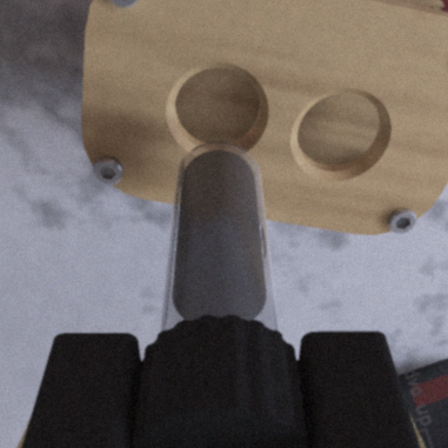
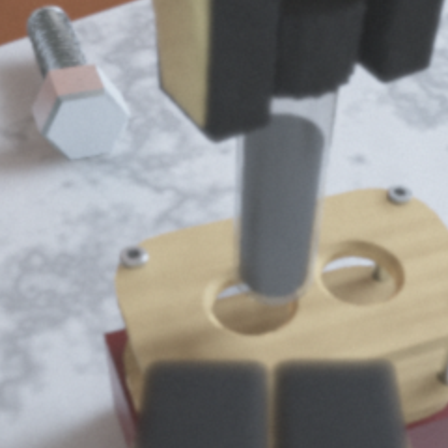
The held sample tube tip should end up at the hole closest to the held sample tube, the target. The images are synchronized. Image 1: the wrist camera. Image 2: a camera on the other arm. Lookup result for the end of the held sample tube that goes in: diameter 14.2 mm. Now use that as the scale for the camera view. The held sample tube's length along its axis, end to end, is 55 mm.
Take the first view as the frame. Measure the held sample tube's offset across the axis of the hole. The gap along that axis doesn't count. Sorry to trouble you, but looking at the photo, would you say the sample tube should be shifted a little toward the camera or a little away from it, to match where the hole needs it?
toward
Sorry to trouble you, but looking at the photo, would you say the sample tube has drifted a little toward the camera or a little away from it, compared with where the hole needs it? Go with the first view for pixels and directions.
away
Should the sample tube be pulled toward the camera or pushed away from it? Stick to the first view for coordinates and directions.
pulled
